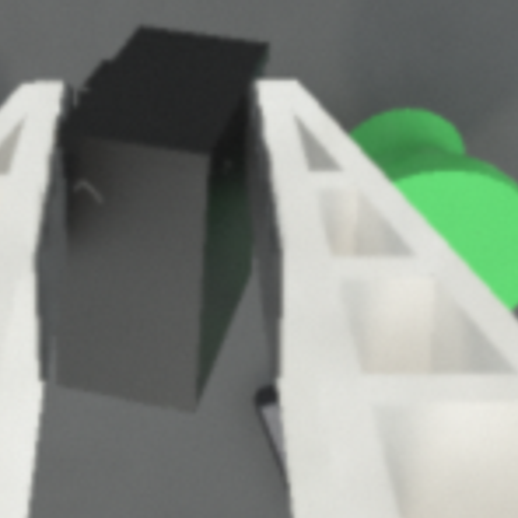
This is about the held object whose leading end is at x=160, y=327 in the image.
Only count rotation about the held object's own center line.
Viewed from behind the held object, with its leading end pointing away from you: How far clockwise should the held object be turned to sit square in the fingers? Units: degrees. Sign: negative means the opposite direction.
-15

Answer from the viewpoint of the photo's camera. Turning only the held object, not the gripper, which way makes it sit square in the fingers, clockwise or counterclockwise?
counterclockwise

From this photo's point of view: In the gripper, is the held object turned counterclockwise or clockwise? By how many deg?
clockwise, 15°
